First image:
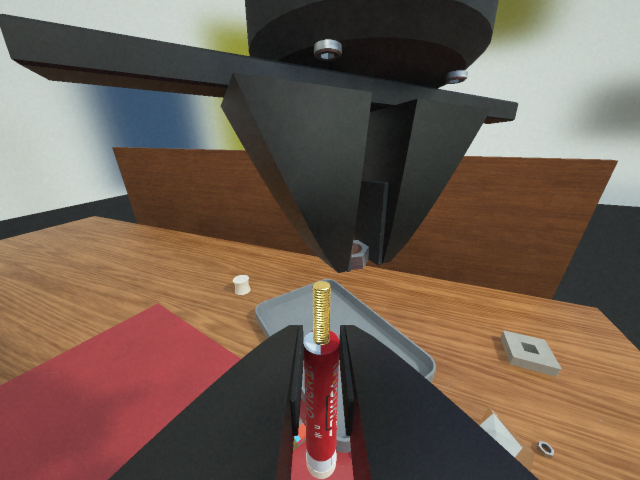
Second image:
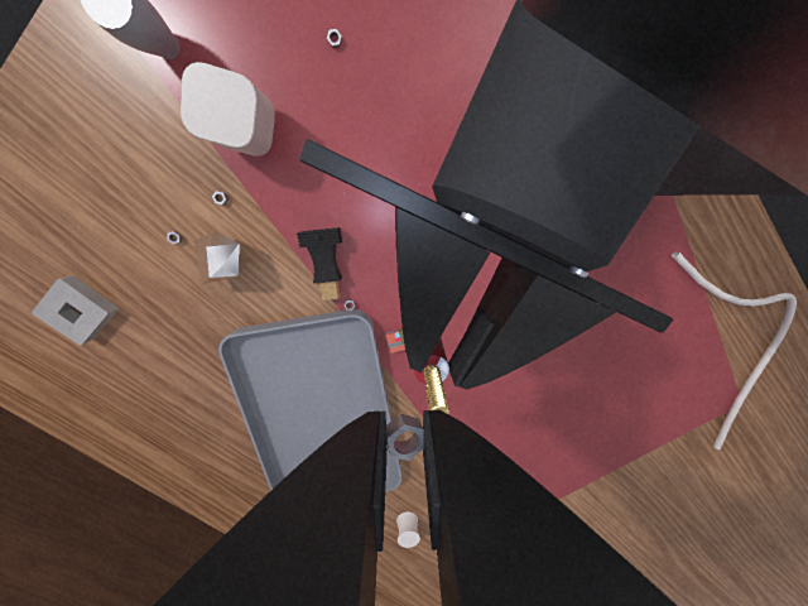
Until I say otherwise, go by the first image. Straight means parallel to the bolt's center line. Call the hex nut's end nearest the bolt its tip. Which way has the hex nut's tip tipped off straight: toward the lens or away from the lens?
Away from the lens, by 13°.
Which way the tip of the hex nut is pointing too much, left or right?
It points too much to the right.
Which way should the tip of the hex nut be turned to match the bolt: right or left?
Left
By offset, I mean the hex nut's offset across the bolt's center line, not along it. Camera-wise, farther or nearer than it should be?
Farther
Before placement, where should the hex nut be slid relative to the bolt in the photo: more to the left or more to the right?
It should be slid more to the left.
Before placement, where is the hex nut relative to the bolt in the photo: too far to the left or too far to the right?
It's too far to the right.
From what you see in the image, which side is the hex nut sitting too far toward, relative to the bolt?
The right
